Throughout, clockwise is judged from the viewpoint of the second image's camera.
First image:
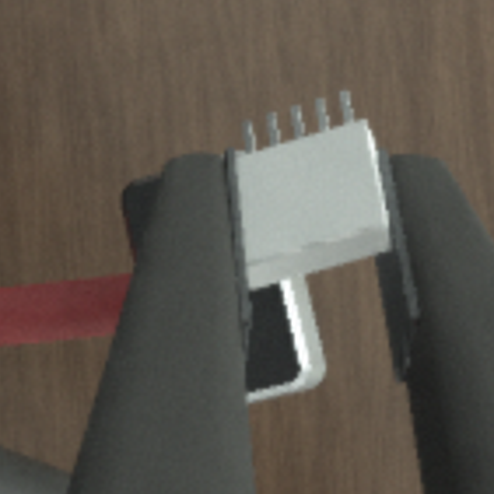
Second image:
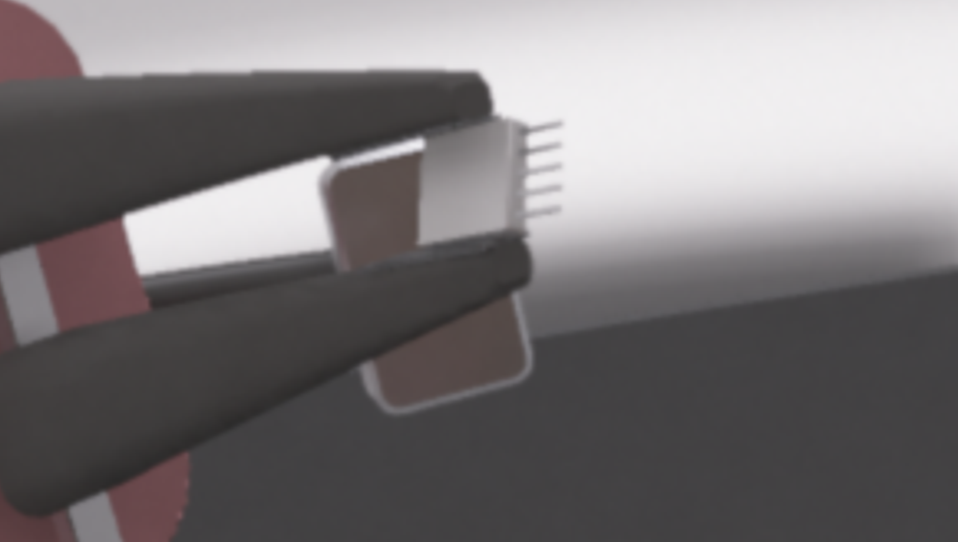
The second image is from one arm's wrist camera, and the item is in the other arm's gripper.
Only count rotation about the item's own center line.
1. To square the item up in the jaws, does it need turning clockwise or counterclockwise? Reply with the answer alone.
Counterclockwise

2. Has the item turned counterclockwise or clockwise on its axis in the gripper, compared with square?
Clockwise
